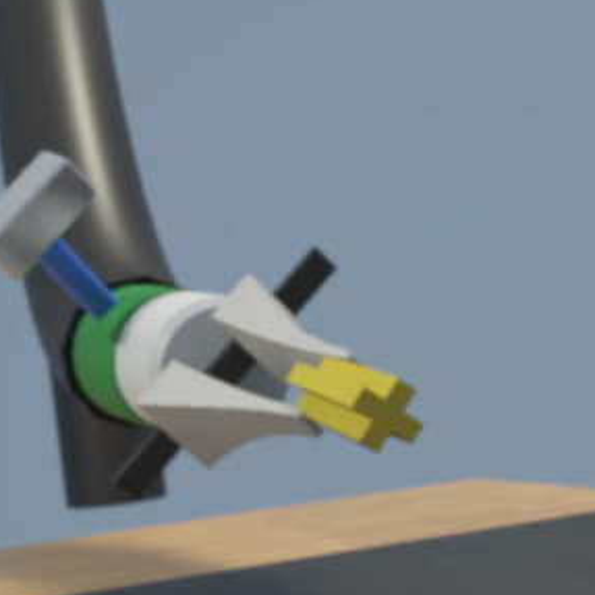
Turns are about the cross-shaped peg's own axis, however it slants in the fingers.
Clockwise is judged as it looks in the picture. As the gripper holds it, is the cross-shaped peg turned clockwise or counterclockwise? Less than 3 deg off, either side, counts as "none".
Counterclockwise
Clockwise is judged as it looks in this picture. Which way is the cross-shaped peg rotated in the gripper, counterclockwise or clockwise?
Counterclockwise
